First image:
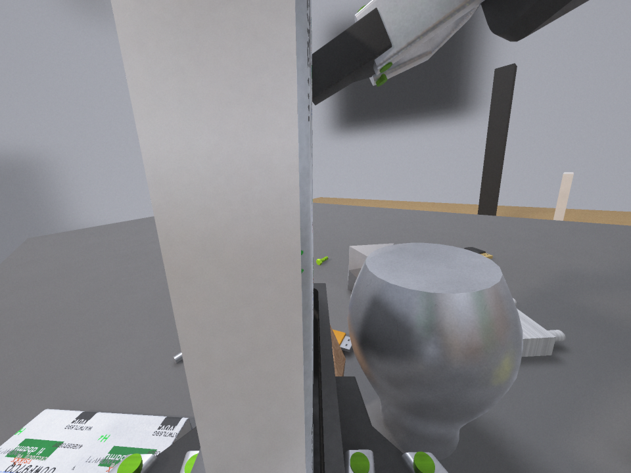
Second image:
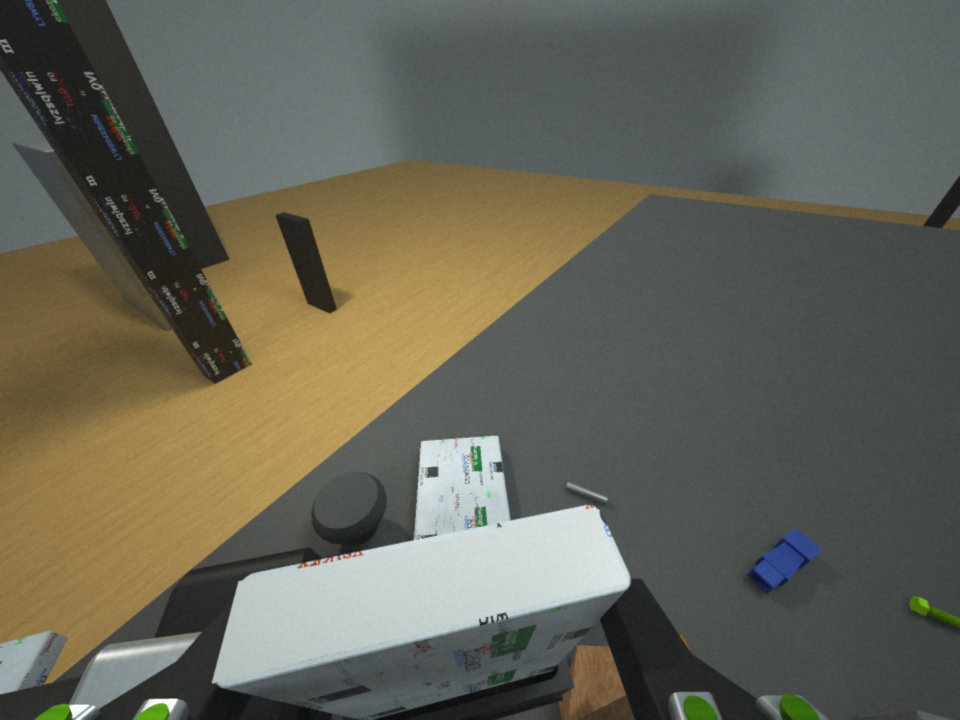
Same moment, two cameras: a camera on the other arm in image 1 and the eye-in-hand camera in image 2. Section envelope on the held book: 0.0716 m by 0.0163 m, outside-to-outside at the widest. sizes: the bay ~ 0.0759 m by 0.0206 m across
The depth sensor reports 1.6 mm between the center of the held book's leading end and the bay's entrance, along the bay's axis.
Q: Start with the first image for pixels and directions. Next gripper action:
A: It's lined up and straight, so push it straight in.
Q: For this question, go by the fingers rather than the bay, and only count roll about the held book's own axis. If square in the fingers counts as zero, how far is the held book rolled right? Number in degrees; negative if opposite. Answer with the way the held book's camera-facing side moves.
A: 11
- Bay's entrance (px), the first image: (286, 350)
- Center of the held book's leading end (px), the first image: (286, 343)
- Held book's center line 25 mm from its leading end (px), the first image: (282, 267)
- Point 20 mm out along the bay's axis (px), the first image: (283, 290)
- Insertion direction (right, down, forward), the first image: [0.00, 0.96, 0.29]
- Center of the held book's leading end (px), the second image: (459, 666)
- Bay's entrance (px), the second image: (457, 667)
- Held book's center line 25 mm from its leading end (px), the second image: (455, 654)
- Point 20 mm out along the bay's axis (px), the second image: (454, 658)
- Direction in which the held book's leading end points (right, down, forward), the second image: [0.00, 0.74, 0.68]
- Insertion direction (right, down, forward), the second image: [0.01, 0.73, 0.68]
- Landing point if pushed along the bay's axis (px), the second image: (459, 666)
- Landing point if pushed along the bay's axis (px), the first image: (286, 348)
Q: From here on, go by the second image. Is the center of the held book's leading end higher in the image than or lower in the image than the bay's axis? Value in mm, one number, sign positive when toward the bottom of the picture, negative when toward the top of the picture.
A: -0.2
